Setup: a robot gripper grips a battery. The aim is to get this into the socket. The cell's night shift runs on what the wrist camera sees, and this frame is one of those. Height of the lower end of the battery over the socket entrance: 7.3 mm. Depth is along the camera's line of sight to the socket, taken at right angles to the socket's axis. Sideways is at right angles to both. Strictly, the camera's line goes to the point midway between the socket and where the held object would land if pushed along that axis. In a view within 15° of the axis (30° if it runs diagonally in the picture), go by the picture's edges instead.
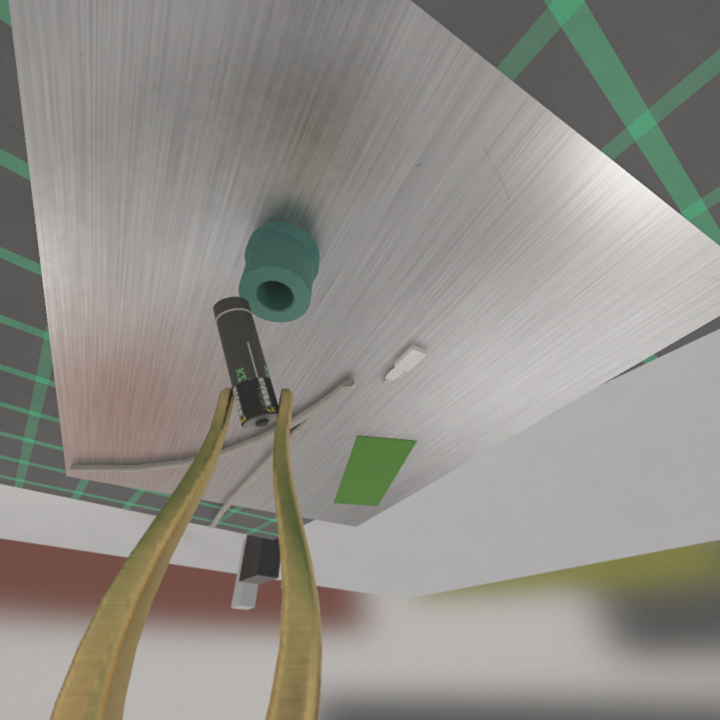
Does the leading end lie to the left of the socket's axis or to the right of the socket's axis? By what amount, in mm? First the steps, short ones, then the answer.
Leading end at (231, 306), socket at (274, 296)
Gap along the axis ≈ 7.3 mm
Pushed straight in, it lands at (234, 295)
Its miss has a component of 39.0 px to the left
Scale that way ≈ 2.49 px/mm
Offset = 39.0 / 2.49 = 15.7 mm
Answer: left, 15.7 mm
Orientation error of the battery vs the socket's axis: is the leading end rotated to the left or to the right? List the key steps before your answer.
Leading end at (231, 306)
50 mm back along its center line: (261, 421)
If it were straight, that would be at (197, 409)
The difference has a component of 65.5 px to the right
At about 3.07 px/mm, that's 65.5 / 3.07 = 21.3 mm
Its tail end leans asin(21.3 / 50) = 25° that way, so its leading end points to the left
Answer: left
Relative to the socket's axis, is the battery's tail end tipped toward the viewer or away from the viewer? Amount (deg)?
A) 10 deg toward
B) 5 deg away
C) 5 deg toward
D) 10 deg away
D
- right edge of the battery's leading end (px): (248, 305)
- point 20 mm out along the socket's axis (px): (267, 330)
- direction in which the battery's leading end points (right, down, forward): [-0.33, -0.88, 0.35]
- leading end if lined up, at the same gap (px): (272, 308)
